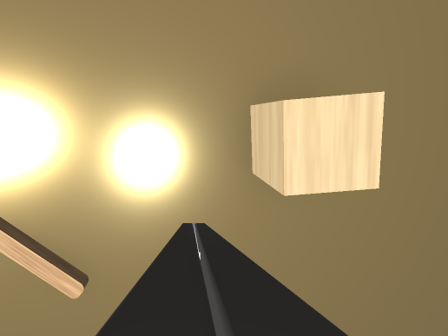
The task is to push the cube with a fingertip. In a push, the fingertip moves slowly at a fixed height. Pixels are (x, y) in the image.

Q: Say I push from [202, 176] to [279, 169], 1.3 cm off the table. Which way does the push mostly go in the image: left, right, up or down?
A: right

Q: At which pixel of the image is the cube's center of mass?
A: [304, 140]

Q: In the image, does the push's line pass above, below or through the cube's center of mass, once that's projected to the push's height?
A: Below it

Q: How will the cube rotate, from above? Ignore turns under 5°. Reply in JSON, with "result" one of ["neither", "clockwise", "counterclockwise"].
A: {"result": "counterclockwise"}
